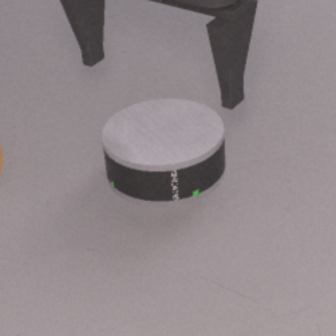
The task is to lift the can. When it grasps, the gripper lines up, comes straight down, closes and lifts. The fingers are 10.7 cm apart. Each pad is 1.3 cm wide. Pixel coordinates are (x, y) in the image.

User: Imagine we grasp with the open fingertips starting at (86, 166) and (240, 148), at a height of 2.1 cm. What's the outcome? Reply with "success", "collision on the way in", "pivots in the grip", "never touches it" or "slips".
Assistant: success
